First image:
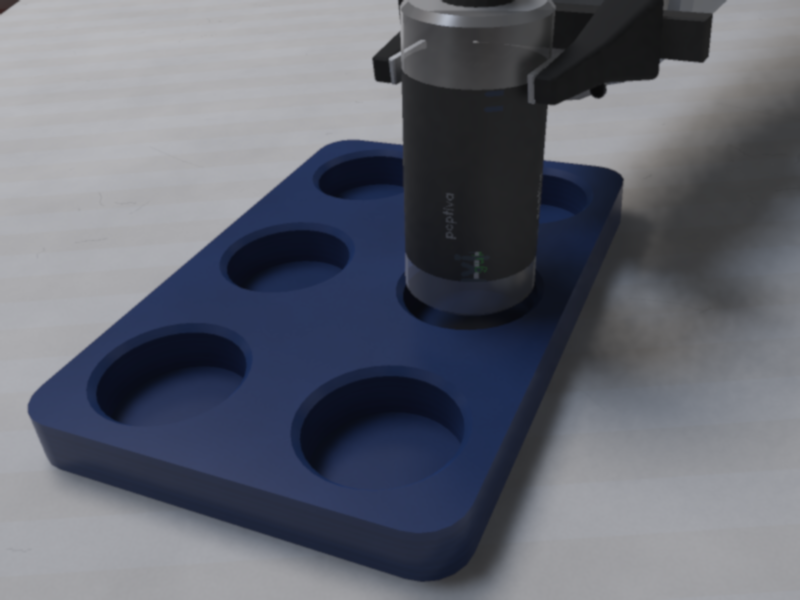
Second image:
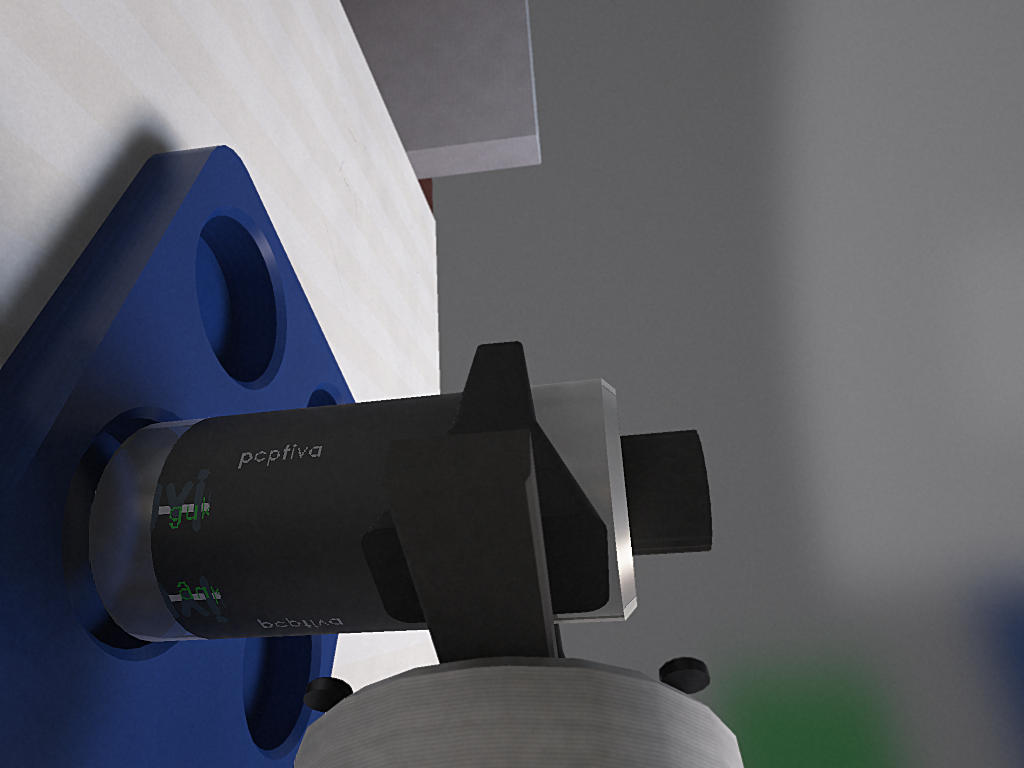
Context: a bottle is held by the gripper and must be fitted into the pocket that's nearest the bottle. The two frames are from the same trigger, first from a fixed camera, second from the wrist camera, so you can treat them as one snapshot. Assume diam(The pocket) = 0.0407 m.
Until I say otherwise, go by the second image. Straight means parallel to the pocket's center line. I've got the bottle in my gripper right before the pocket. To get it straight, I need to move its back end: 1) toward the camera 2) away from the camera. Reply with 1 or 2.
2
